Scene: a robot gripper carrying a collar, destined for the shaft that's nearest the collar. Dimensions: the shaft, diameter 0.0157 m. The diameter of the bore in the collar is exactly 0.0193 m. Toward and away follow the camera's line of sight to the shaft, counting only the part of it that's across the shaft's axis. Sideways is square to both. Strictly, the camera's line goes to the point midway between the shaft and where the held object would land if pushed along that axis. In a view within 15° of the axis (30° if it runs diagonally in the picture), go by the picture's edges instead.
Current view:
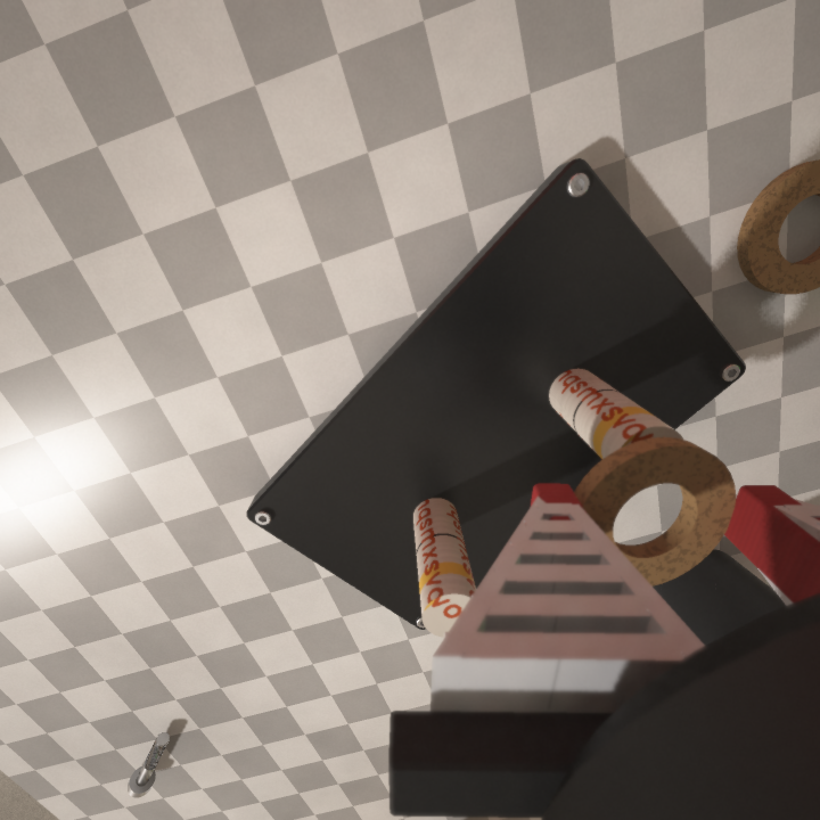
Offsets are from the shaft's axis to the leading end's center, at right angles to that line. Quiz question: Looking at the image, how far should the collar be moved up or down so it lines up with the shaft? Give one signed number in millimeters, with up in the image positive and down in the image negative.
+9.5 mm

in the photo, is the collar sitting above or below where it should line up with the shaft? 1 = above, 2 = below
2

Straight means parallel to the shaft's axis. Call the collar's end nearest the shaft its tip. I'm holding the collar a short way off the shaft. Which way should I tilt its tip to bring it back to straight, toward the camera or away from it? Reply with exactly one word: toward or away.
away

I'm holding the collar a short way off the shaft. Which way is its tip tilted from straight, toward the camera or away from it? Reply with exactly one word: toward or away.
toward

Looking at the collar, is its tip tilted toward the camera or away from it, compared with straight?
toward

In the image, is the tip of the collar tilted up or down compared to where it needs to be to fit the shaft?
down

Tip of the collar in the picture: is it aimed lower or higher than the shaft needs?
lower

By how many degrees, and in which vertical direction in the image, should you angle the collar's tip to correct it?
4° up
